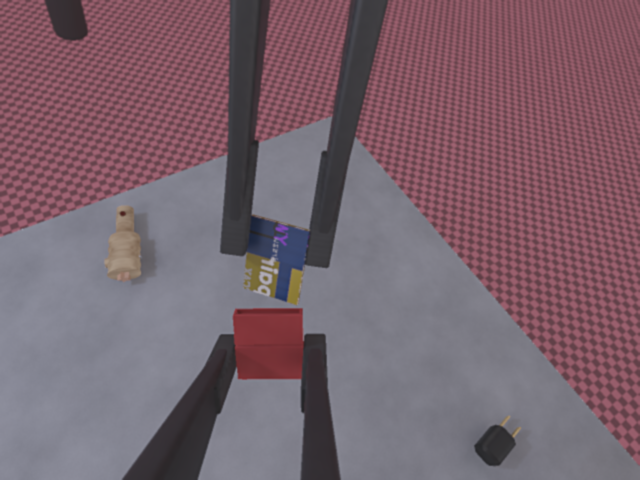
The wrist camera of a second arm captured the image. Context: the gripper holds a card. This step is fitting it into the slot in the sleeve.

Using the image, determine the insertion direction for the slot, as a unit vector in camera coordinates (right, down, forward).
[0.00, 0.94, 0.35]

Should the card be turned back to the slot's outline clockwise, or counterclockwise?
counterclockwise

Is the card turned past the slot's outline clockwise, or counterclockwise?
clockwise

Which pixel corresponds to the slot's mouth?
(268, 311)

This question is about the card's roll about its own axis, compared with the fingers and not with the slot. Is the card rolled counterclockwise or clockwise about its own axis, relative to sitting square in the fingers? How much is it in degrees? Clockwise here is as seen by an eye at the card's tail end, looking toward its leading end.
Clockwise, 19°

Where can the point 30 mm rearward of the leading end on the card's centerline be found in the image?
(279, 227)

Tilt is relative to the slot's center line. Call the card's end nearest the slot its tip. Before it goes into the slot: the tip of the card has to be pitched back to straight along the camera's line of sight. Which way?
Toward the lens

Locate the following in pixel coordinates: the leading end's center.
(270, 295)

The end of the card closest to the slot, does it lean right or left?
It leans left.

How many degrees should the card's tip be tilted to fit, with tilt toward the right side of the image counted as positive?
9°

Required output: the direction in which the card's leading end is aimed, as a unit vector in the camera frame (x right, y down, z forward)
[-0.16, 0.91, 0.38]

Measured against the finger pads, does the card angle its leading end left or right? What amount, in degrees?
0°

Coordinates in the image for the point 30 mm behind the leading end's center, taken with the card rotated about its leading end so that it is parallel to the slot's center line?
(267, 225)

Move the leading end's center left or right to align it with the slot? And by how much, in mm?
Left, 1.3 mm

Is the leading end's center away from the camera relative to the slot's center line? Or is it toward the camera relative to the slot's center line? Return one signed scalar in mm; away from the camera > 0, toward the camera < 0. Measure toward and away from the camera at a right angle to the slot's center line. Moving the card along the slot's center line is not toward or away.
1.6
